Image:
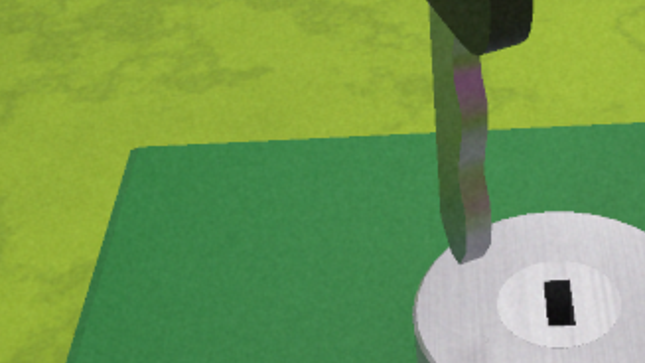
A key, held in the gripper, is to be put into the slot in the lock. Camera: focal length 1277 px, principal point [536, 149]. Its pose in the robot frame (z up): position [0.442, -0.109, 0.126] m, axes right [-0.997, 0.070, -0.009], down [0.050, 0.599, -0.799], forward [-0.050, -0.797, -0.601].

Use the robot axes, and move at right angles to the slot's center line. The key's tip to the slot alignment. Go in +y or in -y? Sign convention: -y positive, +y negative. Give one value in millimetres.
-0.4

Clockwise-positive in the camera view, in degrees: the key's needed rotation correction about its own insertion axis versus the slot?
23°

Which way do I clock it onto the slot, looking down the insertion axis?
Clockwise

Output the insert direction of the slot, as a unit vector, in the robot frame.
[0.00, 0.00, -1.00]

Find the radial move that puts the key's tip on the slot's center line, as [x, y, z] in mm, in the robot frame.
[-8.8, 0.4, 0.0]

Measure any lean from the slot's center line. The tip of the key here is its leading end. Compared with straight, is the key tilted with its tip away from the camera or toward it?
It's tilted with its tip away from the camera.

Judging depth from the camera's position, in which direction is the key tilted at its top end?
Toward the camera's position
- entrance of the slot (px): [559, 303]
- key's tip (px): [467, 254]
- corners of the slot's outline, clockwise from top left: [542, 281], [570, 279], [576, 325], [547, 327]
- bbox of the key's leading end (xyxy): [451, 244, 483, 265]
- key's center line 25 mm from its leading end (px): [458, 40]
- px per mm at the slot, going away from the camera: 7.0
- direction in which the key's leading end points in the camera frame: [-0.01, 0.77, 0.64]
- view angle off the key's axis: 45°
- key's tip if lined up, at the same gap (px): [559, 252]
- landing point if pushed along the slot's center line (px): [470, 305]
